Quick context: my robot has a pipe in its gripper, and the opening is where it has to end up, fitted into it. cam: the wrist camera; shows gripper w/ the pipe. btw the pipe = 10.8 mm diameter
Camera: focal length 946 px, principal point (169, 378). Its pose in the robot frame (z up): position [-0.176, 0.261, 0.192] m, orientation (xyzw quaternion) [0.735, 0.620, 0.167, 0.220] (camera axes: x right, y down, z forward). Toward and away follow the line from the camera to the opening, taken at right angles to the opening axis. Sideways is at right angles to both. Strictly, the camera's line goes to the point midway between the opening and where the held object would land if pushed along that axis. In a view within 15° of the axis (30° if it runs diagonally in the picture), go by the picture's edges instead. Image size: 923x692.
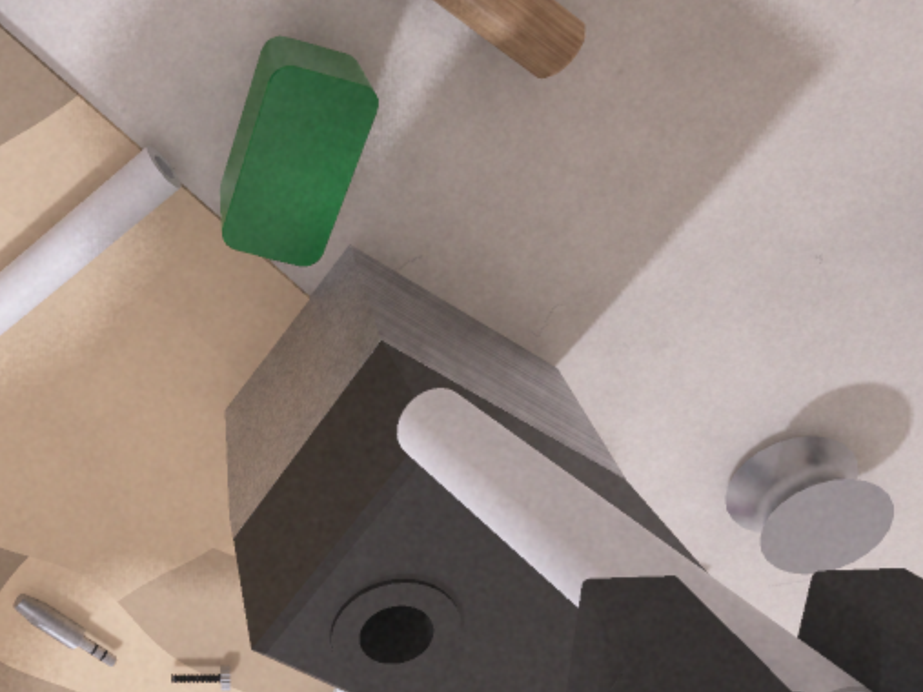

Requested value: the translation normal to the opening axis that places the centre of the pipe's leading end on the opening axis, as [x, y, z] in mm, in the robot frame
[43.6, -6.1, 4.5]
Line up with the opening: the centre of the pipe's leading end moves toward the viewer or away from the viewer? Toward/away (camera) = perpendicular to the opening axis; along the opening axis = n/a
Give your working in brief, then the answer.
Tip at (432, 423), opening at (396, 635)
Gap along the axis ≈ 7.4 mm
Pushed straight in, it lands at (417, 399)
Its miss has a component of 209.9 px toward the viewer
Scale that way ≈ 5.19 px/mm
Offset = 209.9 / 5.19 = 40.4 mm
Final answer: away
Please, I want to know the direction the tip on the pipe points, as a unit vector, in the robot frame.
[0.10, -0.32, -0.94]
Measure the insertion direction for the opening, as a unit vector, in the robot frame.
[0.09, -0.08, -0.99]
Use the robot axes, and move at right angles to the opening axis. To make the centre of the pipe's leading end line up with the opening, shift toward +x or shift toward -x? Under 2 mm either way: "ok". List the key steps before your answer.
Move to the right ≈ -17.9 mm, along [-0.27, 0.96, -0.10]
Move away from the viewer ≈ 40.5 mm, along [0.96, 0.27, 0.07]
x: -17.9 × -0.27 + 40.5 × 0.96 = 43.7 mm
Final answer: +x
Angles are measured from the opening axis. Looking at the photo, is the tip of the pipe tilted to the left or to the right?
To the left.
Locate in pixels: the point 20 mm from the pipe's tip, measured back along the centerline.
(518, 493)
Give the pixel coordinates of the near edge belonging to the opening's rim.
(383, 609)
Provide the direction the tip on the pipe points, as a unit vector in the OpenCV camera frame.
[-0.27, -0.38, 0.89]
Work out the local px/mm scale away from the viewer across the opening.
4.6
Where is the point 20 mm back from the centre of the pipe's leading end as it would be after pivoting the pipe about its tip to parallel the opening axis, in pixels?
(479, 503)
